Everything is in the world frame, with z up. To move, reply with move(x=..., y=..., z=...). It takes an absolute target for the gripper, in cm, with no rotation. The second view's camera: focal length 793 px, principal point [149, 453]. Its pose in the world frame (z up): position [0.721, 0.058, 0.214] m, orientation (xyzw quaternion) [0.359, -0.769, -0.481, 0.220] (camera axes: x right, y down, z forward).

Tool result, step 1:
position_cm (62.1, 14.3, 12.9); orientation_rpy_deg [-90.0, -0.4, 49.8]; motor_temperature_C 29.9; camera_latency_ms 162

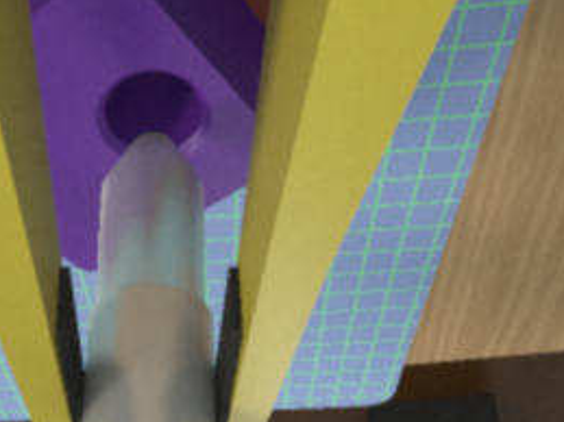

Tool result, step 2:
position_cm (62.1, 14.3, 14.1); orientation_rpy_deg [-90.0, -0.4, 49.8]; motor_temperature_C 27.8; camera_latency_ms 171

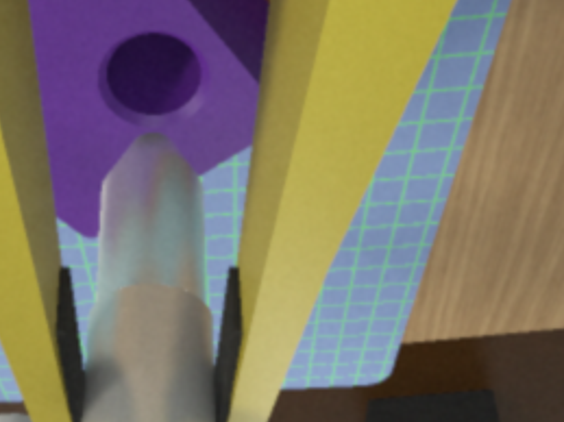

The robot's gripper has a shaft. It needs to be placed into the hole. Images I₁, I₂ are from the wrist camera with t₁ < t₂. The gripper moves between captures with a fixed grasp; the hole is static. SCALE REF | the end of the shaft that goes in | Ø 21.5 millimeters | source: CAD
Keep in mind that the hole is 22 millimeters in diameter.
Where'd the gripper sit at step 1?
(62.1, 14.3, 12.9)
